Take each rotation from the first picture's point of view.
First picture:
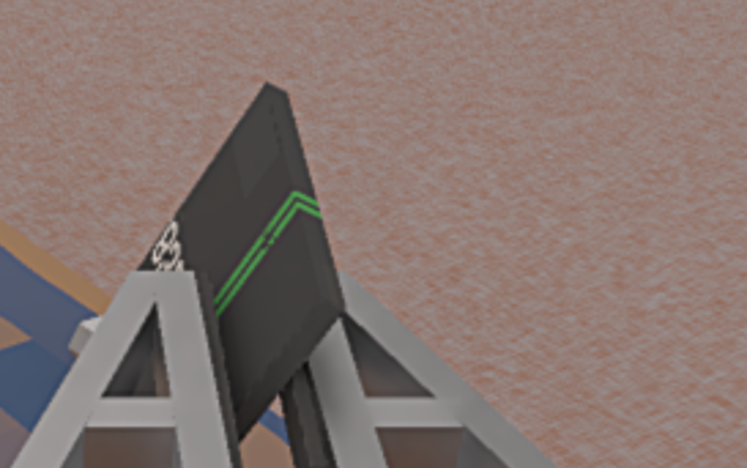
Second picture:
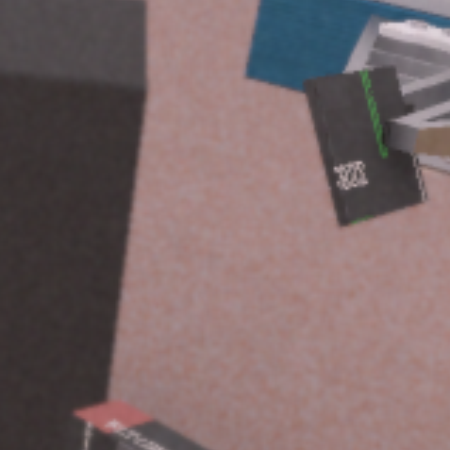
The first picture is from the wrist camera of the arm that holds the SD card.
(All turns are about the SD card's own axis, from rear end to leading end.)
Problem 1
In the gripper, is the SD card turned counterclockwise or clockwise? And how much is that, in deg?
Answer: 28 degrees clockwise
